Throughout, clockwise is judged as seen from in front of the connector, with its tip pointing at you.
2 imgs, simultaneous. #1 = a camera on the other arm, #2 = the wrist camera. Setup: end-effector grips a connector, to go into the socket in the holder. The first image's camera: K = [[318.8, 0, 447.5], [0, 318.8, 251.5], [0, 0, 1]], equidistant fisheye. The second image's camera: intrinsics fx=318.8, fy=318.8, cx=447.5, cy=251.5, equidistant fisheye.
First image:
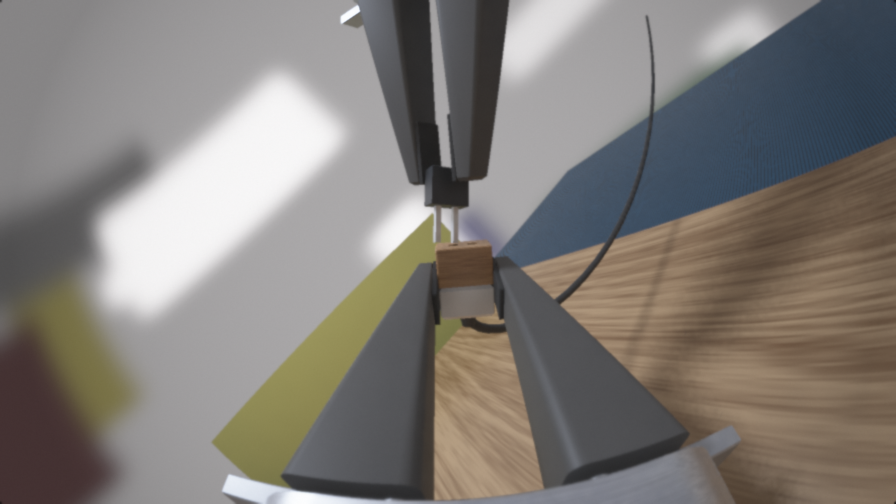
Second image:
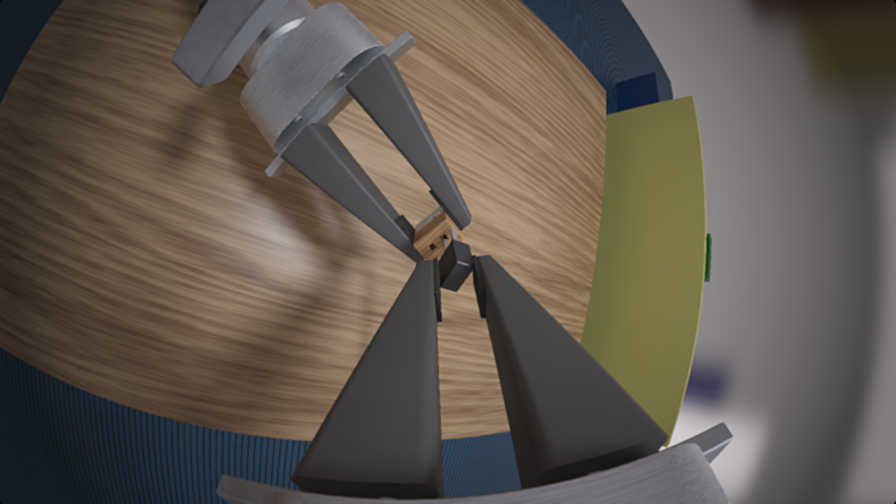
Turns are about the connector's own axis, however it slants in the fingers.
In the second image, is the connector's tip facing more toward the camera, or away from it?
Away

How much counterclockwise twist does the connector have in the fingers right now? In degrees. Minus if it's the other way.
31

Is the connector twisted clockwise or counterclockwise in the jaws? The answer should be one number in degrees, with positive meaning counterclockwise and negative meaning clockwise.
31
